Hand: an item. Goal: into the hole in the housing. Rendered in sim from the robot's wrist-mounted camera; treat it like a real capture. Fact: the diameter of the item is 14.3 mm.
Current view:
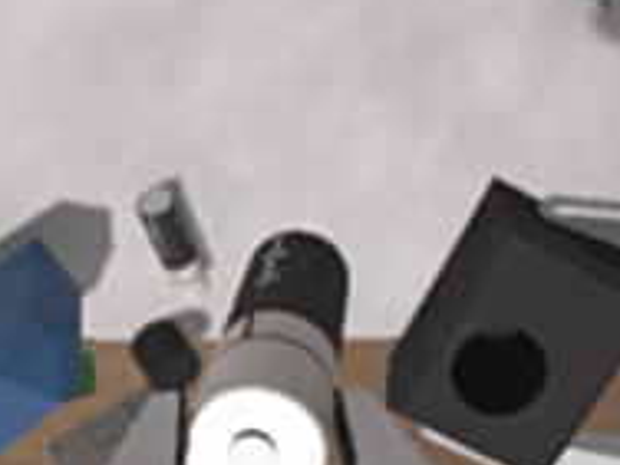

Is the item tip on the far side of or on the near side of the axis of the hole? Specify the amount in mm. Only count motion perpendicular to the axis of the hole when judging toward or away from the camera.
21.9 mm to the near side
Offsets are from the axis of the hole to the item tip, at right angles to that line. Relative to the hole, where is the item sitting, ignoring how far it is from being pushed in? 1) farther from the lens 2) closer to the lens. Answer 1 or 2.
2
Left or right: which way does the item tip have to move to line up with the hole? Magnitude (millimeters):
29.4 mm right
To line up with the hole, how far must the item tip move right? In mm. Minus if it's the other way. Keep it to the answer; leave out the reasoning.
29.4
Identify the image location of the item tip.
(298, 278)
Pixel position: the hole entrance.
(499, 372)
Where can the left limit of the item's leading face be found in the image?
(246, 279)
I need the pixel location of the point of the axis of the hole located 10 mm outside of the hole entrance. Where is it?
(504, 400)
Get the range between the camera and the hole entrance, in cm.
18.3 cm
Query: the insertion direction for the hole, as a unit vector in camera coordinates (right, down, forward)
[0.16, -0.31, 0.94]
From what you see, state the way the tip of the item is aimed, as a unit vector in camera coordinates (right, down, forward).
[0.16, -0.31, 0.94]
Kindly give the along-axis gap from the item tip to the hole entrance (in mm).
17.1
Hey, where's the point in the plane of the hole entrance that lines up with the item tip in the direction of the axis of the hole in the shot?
(307, 240)
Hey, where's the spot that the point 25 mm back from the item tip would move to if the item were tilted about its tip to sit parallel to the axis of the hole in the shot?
(279, 351)
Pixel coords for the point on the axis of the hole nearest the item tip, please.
(508, 421)
